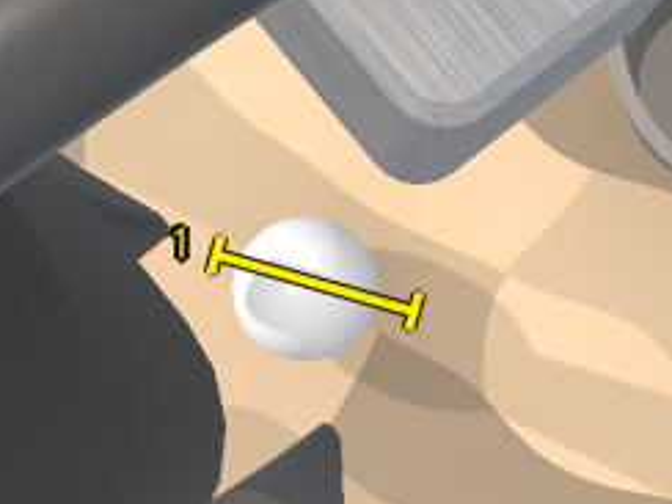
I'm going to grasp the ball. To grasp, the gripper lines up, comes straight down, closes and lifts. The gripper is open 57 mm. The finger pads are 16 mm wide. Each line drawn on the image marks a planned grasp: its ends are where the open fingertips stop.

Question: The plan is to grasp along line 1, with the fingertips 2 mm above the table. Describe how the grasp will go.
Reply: It's held firmly, and lifts cleanly.
